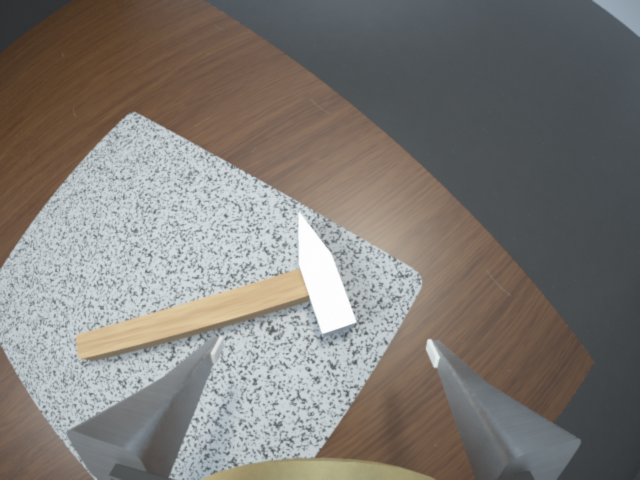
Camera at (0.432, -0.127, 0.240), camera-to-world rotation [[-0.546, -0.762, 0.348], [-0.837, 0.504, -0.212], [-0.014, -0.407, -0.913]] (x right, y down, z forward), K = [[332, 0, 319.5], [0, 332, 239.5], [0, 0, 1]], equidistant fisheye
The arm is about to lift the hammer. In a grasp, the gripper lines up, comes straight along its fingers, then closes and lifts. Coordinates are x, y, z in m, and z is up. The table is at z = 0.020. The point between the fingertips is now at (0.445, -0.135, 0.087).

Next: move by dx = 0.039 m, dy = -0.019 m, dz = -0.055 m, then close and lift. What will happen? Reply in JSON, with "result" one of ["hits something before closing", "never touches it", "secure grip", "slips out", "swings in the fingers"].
{"result": "hits something before closing"}
